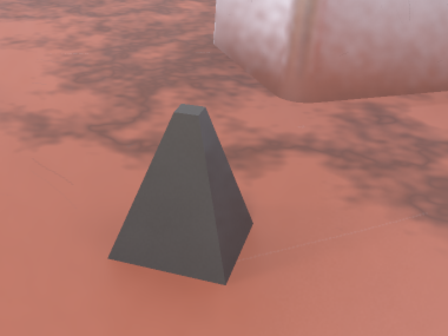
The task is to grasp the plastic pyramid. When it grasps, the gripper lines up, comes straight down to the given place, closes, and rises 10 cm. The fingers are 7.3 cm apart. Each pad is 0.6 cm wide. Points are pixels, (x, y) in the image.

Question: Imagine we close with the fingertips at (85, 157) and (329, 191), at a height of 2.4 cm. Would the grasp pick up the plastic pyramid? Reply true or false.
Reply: true
